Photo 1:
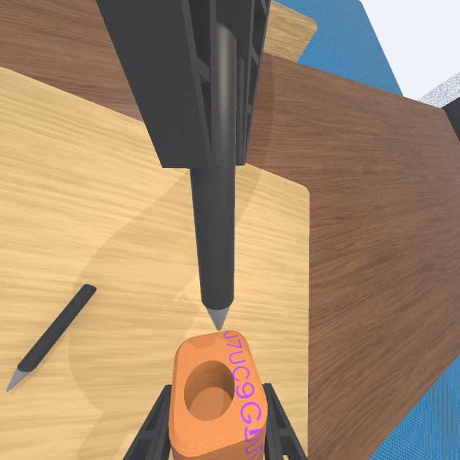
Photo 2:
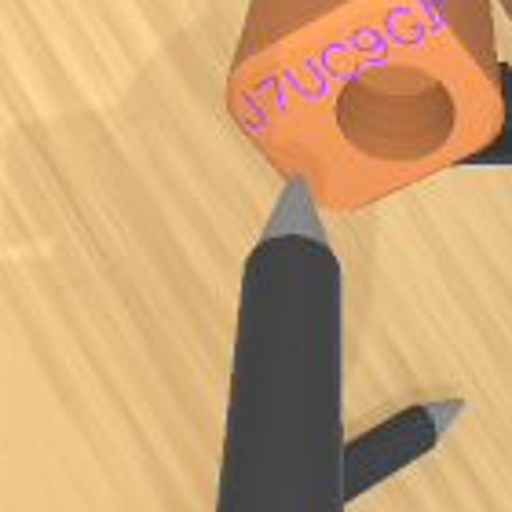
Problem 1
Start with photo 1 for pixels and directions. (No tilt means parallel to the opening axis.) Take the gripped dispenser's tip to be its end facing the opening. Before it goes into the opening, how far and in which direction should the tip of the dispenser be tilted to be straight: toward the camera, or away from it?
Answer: 6° toward the camera
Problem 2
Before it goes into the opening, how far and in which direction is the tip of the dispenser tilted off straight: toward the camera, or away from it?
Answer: 6° away from the camera
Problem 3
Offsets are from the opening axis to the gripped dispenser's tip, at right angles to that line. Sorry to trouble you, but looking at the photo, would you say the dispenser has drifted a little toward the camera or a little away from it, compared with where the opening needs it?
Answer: away
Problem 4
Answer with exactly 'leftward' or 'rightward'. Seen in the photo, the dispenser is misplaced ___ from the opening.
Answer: rightward
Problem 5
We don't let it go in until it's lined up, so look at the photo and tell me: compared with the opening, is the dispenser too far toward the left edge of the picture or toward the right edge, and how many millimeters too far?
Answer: Toward the right edge, 4.3 mm
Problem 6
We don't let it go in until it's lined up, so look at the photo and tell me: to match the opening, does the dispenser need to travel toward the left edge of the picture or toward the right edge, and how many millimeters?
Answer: Toward the left edge, 4.3 mm
